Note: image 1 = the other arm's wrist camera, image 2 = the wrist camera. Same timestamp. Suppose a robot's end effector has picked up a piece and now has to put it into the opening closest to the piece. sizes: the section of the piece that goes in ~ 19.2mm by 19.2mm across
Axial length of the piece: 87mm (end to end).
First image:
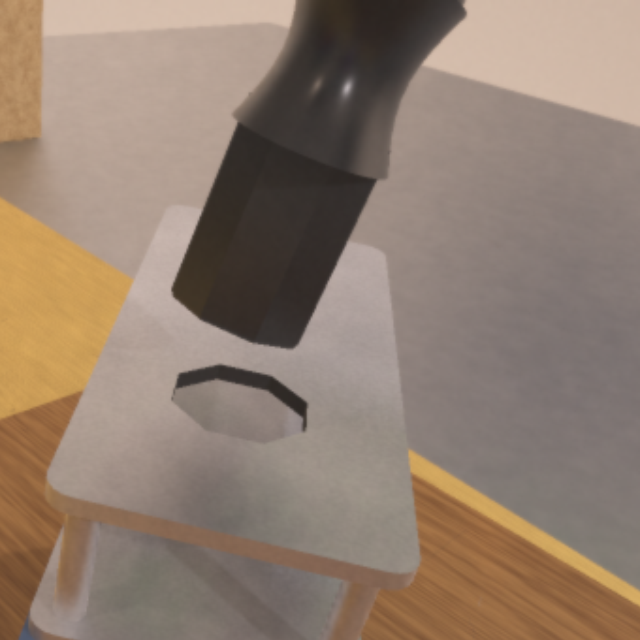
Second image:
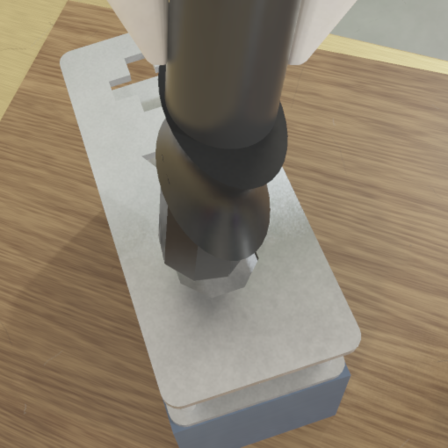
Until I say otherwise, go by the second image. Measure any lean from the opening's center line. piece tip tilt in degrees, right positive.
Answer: -6.8
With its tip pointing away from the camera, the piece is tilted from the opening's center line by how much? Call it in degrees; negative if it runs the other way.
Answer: -12.8
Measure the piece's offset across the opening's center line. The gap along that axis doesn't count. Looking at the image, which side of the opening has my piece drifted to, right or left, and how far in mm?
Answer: Left, 3 mm
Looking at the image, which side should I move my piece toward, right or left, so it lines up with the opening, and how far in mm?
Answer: Right, 3 mm
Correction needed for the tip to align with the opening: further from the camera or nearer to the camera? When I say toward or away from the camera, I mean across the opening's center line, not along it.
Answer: further
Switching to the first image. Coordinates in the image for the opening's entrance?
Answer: [240, 401]
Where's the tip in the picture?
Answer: [235, 316]
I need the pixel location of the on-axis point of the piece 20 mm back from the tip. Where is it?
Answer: [295, 180]
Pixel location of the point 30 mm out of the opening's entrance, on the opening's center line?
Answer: [289, 214]
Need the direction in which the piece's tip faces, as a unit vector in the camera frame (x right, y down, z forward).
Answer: [-0.35, 0.83, 0.43]
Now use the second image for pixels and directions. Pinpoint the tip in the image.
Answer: [201, 247]
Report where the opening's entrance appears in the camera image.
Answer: [213, 255]
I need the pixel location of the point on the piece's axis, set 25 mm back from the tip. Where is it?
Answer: [210, 174]
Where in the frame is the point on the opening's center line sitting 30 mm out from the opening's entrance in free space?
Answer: [211, 201]
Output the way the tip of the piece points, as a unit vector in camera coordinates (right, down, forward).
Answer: [0.00, 0.66, 0.75]
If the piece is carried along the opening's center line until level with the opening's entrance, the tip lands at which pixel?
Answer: [203, 271]
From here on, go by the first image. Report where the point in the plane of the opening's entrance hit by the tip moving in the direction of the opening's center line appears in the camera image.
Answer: [214, 405]
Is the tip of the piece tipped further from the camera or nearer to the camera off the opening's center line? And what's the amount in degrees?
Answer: 10.7° nearer
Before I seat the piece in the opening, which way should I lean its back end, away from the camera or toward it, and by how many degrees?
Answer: Toward the camera, by 10.7 degrees.
